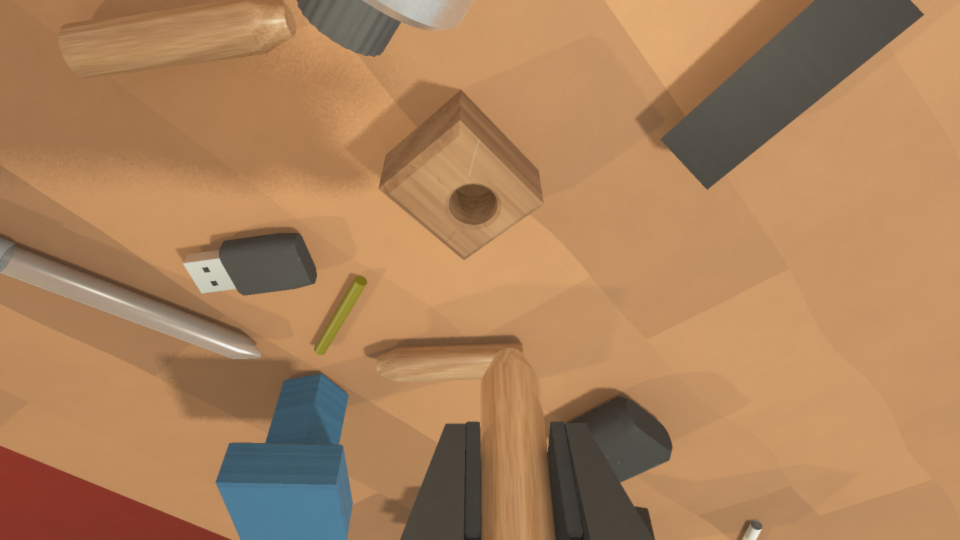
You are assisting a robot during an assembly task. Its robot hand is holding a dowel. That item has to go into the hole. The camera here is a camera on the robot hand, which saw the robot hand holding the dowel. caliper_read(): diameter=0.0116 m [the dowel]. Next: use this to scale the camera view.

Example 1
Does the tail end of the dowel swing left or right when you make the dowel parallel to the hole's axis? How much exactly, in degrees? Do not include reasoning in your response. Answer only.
0°
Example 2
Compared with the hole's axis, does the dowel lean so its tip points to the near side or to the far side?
far side
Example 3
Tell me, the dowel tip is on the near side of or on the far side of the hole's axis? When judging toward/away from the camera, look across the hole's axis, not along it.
far side
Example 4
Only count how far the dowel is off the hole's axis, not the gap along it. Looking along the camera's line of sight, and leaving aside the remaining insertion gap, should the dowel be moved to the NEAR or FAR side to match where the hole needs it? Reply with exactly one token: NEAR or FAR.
NEAR
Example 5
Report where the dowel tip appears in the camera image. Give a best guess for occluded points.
(509, 358)
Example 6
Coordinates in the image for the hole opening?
(473, 207)
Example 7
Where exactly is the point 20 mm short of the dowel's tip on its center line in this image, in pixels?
(513, 440)
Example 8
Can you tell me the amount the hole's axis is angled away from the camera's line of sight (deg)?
35
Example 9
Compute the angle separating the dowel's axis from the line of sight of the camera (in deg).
45
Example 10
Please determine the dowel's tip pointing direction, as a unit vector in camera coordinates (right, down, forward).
[0.00, -0.60, 0.80]
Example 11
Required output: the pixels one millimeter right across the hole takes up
4.1
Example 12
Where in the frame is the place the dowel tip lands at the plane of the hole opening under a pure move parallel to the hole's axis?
(502, 236)
